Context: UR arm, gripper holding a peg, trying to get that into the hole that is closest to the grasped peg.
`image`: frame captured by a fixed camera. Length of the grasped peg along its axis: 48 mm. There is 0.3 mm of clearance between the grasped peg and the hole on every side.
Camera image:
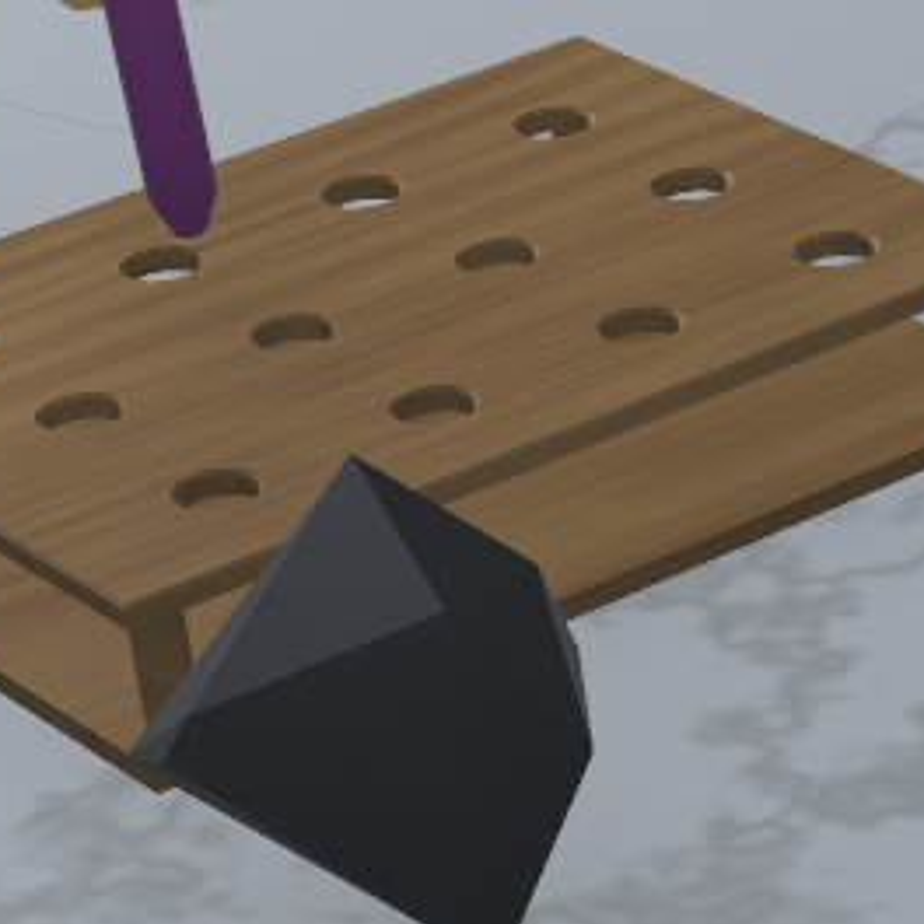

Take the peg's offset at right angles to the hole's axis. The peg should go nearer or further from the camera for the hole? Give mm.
Nearer, 2 mm.
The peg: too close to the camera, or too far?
Too far
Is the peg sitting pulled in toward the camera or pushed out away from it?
Pushed out away from the camera, 2 mm.
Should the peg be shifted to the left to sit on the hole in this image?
Yes
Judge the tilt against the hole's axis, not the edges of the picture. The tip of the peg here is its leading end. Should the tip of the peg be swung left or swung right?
It should be swung left.
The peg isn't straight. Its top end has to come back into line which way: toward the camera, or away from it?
away
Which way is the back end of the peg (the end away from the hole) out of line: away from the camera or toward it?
Toward it
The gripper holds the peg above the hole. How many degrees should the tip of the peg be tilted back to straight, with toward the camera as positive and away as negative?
+7.9°
